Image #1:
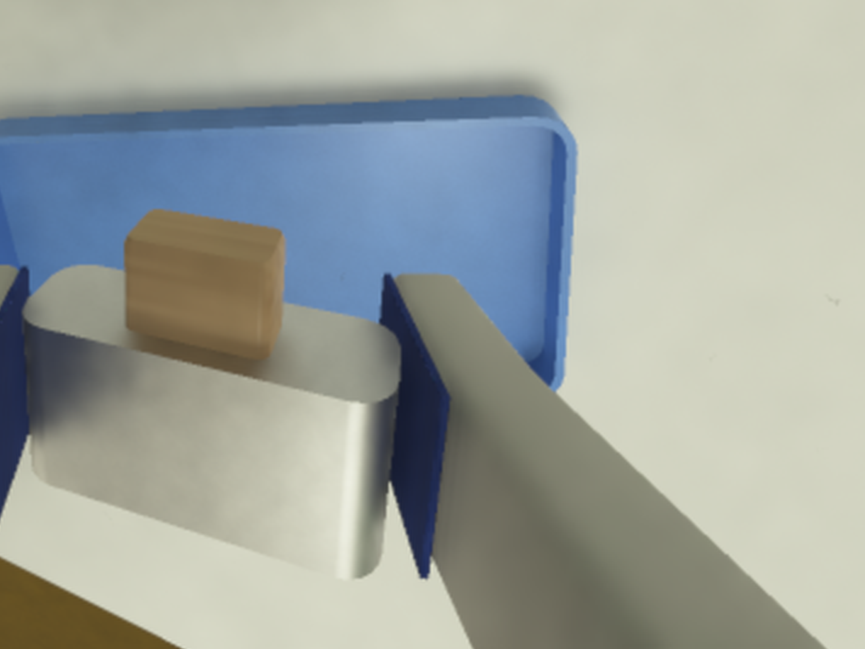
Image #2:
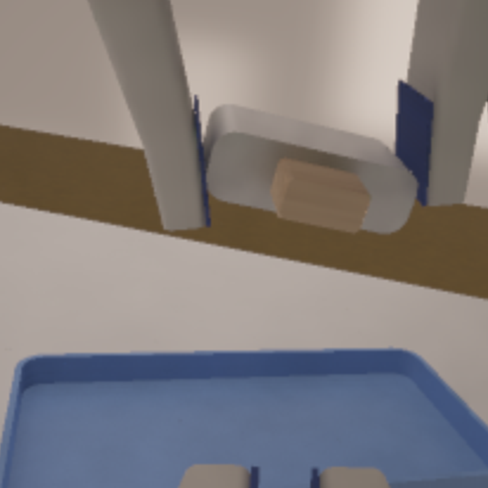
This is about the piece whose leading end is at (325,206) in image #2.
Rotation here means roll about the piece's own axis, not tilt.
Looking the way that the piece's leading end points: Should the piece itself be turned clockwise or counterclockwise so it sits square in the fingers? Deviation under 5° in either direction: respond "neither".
Clockwise
